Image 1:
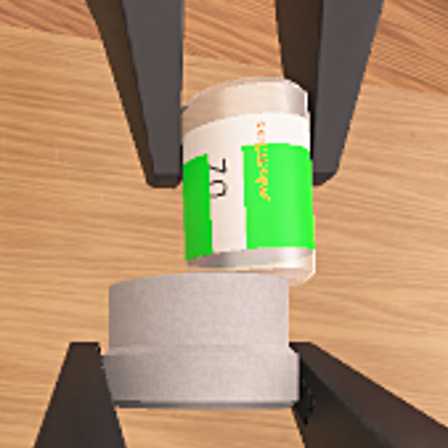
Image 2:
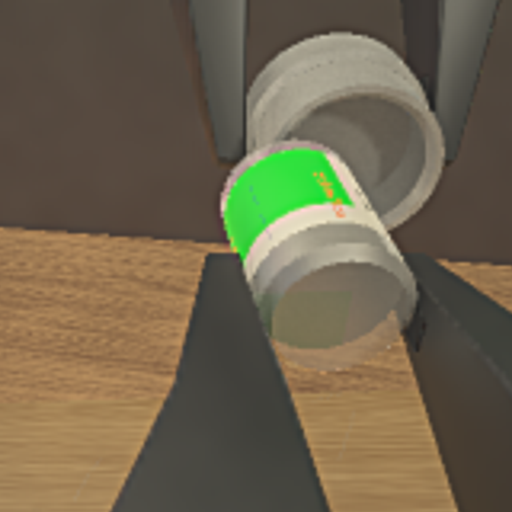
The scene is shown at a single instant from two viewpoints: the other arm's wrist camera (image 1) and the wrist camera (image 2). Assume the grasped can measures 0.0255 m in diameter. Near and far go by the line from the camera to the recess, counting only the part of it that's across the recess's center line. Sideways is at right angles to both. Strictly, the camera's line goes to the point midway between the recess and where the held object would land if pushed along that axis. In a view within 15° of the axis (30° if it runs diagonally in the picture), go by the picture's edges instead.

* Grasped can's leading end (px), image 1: [249, 286]
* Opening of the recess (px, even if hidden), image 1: [195, 286]
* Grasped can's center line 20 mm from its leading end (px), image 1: [245, 191]
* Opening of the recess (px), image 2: [353, 168]
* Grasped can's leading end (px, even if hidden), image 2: [284, 194]
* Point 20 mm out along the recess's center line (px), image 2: [381, 224]
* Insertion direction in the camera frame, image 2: [-0.02, -0.57, 0.82]
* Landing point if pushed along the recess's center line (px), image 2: [283, 193]
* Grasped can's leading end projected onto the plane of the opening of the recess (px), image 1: [249, 289]
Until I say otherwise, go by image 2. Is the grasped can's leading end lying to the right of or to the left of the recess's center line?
Left
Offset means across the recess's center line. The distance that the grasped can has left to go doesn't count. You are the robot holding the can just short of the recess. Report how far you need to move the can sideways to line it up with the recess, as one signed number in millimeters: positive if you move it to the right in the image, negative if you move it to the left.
+13.9 mm
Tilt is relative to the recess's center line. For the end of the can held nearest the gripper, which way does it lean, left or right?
right
